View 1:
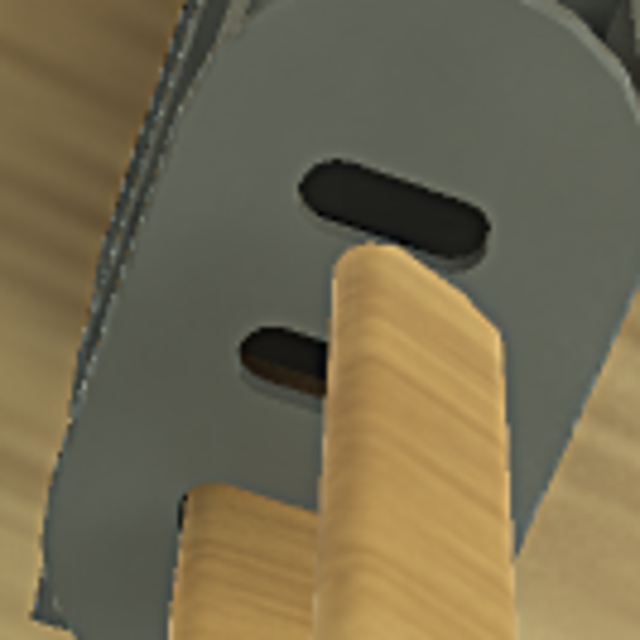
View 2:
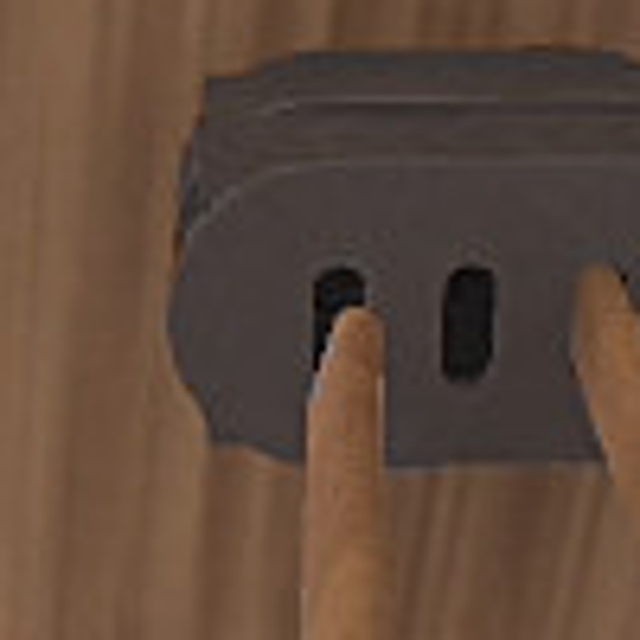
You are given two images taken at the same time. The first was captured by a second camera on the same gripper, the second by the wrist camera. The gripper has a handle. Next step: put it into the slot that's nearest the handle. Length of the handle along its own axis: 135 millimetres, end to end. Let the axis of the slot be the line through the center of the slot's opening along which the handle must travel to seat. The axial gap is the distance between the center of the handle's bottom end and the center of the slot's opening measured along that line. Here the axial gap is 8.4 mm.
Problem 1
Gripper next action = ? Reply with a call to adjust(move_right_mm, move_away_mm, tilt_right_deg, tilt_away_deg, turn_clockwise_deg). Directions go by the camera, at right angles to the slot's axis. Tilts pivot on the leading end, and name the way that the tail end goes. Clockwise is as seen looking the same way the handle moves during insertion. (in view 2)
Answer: adjust(-0.3, 1.8, 2, 0, -18)
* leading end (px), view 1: [418, 285]
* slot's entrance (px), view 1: [394, 217]
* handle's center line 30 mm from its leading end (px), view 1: [417, 514]
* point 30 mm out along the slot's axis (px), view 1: [386, 444]
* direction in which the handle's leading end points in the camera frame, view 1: [0.00, -0.53, 0.84]
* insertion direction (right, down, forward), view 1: [0.01, -0.57, 0.82]
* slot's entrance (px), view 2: [339, 329]
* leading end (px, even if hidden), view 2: [344, 347]
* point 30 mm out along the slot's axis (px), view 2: [352, 471]
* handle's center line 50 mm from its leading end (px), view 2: [344, 632]
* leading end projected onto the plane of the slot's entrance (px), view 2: [341, 312]
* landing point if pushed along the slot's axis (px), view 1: [419, 227]
